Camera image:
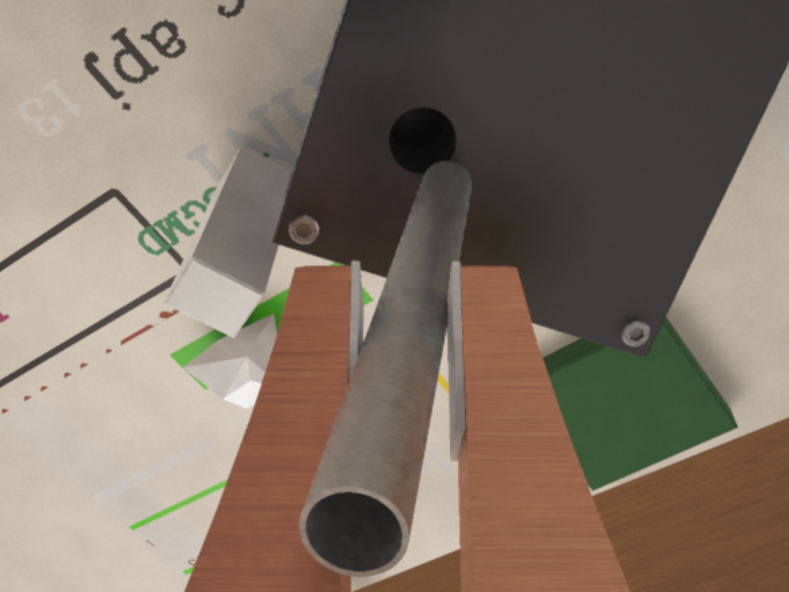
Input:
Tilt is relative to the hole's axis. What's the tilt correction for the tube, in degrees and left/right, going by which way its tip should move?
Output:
10° left
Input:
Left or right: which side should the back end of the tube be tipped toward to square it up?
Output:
Right
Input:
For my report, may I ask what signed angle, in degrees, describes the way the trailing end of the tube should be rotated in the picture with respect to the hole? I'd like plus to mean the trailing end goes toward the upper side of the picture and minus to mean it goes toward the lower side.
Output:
+2°
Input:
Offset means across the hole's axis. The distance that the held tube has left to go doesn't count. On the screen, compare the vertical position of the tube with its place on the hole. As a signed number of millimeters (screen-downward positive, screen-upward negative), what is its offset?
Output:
+6.6 mm
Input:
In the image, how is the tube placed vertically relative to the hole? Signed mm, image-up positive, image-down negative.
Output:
-6.6 mm
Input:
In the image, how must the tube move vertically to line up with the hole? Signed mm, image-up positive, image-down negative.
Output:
+6.6 mm
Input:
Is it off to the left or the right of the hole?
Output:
right
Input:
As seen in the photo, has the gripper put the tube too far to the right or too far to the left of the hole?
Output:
It has put it too far to the right.
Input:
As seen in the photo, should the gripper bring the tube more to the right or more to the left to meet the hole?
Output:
It should bring it more to the left.
